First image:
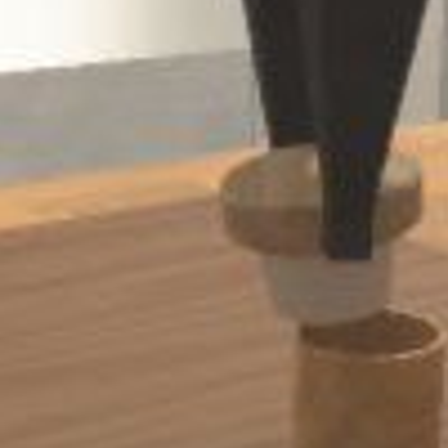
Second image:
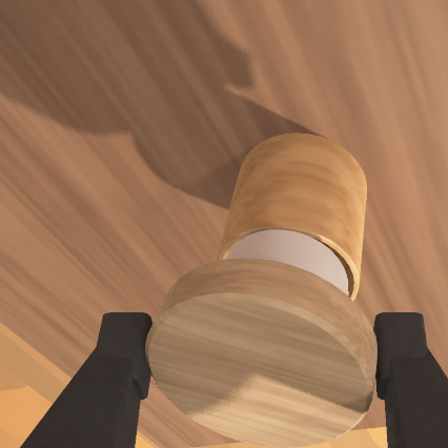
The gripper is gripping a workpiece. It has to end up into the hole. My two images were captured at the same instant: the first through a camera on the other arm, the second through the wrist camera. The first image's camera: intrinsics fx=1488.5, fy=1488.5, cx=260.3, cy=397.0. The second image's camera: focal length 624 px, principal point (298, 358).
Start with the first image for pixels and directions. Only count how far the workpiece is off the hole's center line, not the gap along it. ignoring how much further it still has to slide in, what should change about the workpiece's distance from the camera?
make it farther
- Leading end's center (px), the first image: (330, 298)
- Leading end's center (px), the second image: (286, 280)
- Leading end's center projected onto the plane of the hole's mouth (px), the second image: (290, 254)
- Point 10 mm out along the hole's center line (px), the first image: (370, 289)
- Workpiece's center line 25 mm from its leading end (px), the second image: (261, 364)
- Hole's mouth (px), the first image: (369, 331)
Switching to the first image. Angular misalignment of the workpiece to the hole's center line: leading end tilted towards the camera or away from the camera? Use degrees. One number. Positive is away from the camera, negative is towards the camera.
5.1
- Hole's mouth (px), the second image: (286, 280)
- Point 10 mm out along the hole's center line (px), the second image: (281, 313)
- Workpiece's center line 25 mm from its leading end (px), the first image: (321, 193)
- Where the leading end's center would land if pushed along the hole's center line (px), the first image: (329, 331)
